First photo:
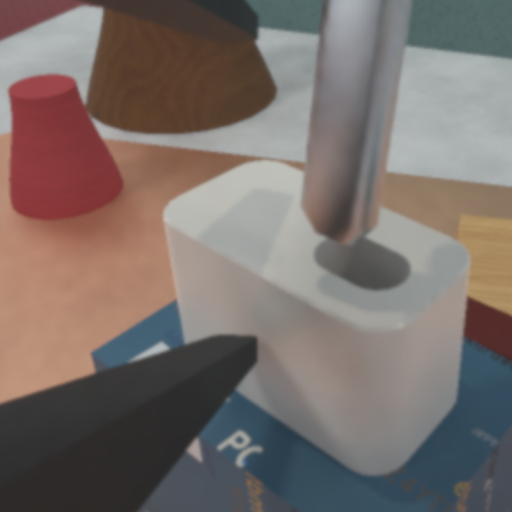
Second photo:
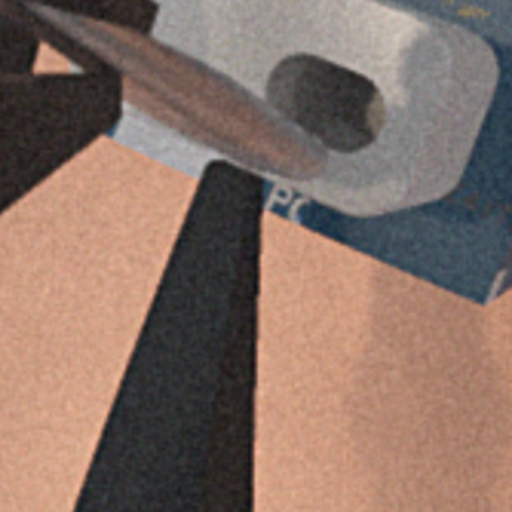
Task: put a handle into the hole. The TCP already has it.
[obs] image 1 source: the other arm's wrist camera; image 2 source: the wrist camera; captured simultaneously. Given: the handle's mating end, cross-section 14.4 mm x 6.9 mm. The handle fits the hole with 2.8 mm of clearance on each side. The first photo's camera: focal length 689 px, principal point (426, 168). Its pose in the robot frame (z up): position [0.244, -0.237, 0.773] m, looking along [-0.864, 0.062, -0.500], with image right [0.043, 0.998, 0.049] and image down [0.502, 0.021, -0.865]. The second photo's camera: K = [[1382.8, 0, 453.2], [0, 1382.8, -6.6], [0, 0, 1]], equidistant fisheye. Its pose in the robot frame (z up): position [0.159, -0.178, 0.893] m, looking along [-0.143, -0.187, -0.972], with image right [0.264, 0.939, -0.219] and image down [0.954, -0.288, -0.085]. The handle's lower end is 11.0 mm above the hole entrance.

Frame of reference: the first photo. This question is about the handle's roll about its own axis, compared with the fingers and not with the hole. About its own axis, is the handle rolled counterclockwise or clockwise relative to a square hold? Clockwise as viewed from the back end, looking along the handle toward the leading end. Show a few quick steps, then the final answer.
Across its leading end, its midline runs from (315, 226) to (357, 243)
Square in the fingers, that would run from (312, 228) to (360, 240)
So it's rolled about 14° clockwise
Final answer: clockwise

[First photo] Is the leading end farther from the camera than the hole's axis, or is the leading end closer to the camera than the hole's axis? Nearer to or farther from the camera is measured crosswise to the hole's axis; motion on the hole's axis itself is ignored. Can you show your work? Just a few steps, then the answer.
The first photo: leading end at (336, 234), hole at (361, 260)
The second photo: leading end at (287, 156), hole at (324, 102)
Let g be the gap along the axis, d the offset away from the first photo's camera, and s the offset to the right in the first photo
s ≈ -4.5 mm
In the first photo it looks 4.5 mm out along the axis: 0.79 g + 0.61 d + 0.01 s = 4.5
In the second photo it looks 8.0 mm across the axis (down is positive): -0.94 d - 0.35 s = 8.0
Solving: g = 11.0 mm, d = -6.8 mm
Final answer: closer

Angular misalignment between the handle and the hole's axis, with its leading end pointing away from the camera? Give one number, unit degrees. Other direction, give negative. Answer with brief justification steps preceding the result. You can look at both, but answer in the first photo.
If it were straight, the handle would be seen about 54° from end-on
It's seen about 63° from end-on
Its back end leans 63 - 54 = 9° farther from the camera, so its leading end points closer to the camera
Final answer: -9

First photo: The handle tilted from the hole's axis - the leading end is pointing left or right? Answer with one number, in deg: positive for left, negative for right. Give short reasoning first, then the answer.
Leading end at (336, 234)
30 mm back along its center line: (358, 64)
If it were straight, that would be at (332, 71)
The difference has a component of 25.8 px right
At about 6.56 px/mm, that's 25.8 / 6.56 = 3.9 mm
Its back end leans asin(3.9 / 30) = 7° that way, so its leading end points left
Final answer: 7

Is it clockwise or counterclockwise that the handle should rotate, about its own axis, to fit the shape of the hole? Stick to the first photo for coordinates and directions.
clockwise
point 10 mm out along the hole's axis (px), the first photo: (361, 216)
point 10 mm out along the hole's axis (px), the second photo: (303, 102)
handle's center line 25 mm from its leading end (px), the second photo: (237, 126)
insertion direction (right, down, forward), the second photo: [0.22, 0.08, 0.97]
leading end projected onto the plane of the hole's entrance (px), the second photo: (311, 154)
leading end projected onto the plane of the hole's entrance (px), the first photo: (337, 284)

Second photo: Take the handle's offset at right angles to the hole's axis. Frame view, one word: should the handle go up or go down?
up

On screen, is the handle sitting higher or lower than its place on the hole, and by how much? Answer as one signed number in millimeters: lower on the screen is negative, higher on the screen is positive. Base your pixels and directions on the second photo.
-7.8 mm
